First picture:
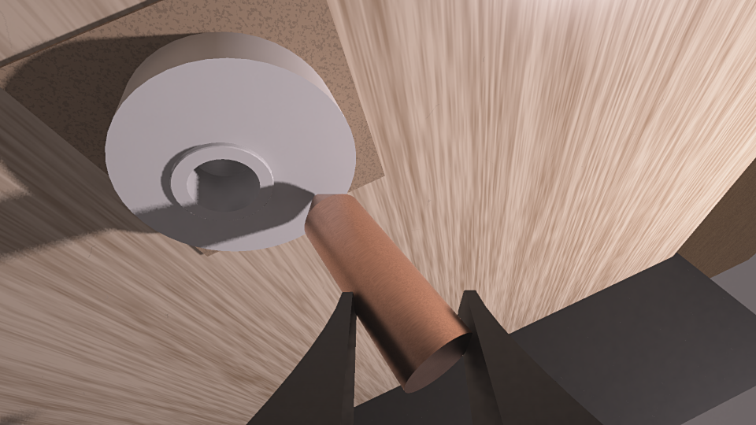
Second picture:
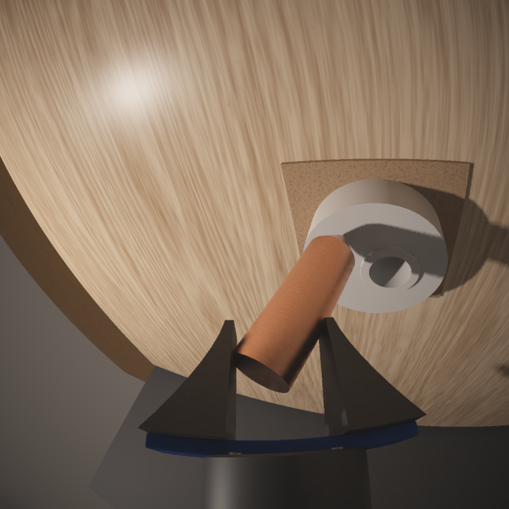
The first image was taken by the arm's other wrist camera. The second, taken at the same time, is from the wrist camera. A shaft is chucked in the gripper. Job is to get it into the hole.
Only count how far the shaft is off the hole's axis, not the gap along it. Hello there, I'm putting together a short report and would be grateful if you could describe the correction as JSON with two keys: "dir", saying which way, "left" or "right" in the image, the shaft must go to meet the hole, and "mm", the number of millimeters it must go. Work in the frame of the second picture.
{"dir": "right", "mm": 33.3}

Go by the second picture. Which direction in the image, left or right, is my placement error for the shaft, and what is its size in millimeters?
Left, 33.3 mm

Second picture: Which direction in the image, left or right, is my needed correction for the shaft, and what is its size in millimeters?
Right, 33.3 mm

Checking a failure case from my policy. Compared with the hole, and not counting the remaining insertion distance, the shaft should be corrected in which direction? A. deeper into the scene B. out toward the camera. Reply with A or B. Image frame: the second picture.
A

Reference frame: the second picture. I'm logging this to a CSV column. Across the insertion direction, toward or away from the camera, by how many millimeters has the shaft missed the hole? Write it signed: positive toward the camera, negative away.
26.3

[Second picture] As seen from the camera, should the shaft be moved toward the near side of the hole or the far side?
far

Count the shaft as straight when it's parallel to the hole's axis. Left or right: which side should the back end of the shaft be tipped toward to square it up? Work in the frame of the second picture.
Right

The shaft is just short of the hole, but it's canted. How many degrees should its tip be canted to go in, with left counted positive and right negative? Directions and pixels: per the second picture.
+12°

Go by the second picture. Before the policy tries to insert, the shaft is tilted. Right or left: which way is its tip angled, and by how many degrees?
Right, 12 degrees
